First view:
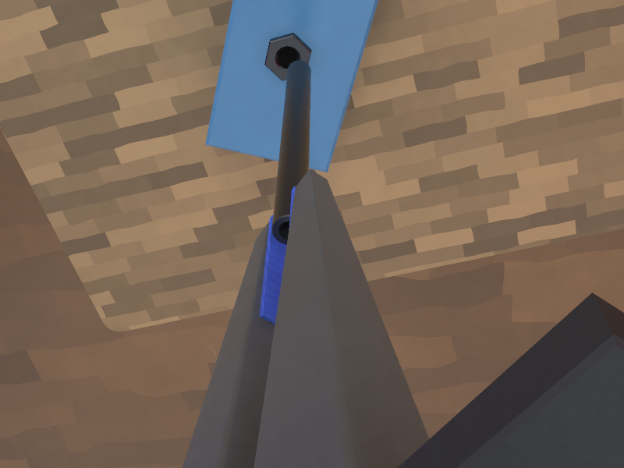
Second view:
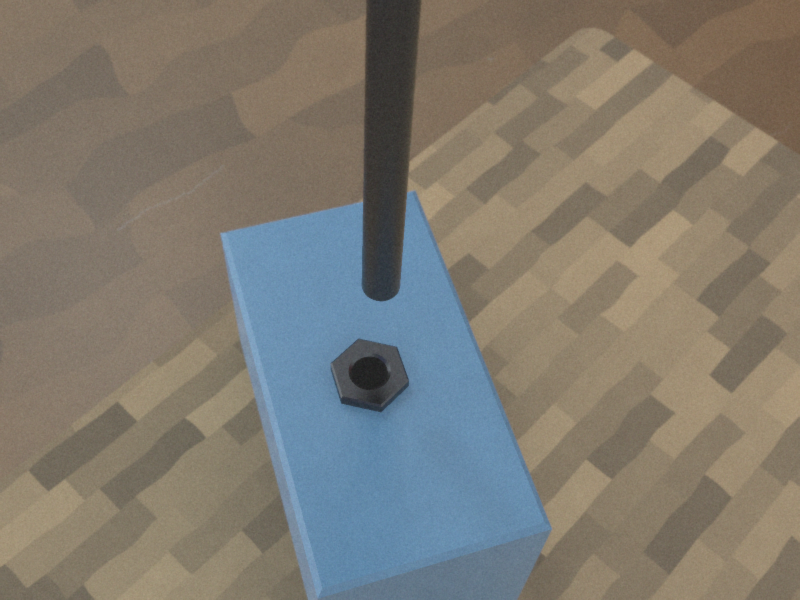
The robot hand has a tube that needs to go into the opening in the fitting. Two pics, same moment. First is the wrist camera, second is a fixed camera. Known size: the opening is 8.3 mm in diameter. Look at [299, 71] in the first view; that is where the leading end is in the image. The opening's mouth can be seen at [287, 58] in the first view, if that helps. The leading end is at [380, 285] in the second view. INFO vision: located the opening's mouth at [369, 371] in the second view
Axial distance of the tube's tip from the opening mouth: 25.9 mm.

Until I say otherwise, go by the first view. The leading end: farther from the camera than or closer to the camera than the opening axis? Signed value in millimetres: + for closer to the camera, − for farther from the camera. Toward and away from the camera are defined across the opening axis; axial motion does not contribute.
+5

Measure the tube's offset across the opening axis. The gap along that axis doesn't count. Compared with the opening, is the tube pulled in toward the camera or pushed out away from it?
Pulled in

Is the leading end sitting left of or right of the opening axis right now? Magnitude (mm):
right, 4 mm

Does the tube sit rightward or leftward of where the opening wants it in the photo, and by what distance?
Rightward, 4 mm
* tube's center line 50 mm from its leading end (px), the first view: [295, 133]
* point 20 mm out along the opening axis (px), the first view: [285, 77]
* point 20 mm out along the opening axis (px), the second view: [371, 325]
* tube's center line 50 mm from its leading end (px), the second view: [388, 119]
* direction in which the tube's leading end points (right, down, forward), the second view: [-0.04, 0.54, 0.84]
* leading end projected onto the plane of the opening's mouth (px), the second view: [378, 346]
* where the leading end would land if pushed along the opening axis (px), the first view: [300, 47]

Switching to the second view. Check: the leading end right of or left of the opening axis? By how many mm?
right, 2 mm

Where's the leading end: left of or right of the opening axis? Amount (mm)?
right, 2 mm

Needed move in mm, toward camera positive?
6 mm

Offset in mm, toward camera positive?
-6 mm
